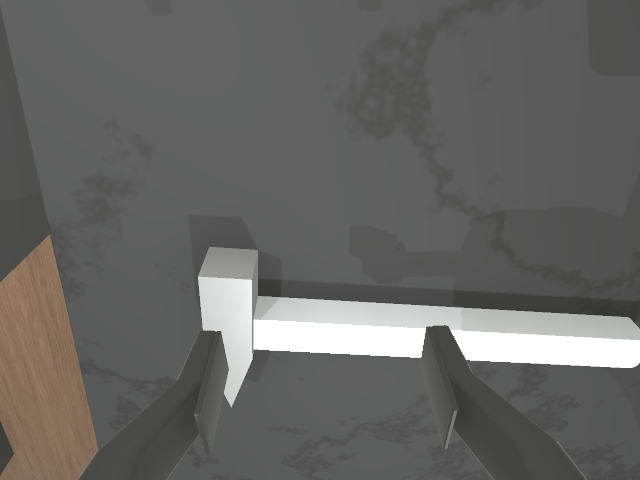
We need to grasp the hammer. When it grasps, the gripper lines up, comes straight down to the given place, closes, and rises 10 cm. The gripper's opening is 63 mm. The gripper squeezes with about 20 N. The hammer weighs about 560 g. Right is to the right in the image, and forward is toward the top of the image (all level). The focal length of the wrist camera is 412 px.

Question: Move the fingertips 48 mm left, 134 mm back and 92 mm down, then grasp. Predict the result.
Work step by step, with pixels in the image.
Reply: Open fingertips: [203, 384] and [295, 382]
Their height above the table: 10 mm
Way in: clear.
The fingers overlap it by 17 mm from their tips.
Width at the pads: 6 mm
Once gripped, the pads press on it about 15° from head-on.
Weight: about 560 g
Center of mass: [261, 322], 61 mm horizontally from the middle of where it's gripped
That's more twist than the pads can resist.
Answer: It swings in the fingers, since they grip too far from its center of mass.
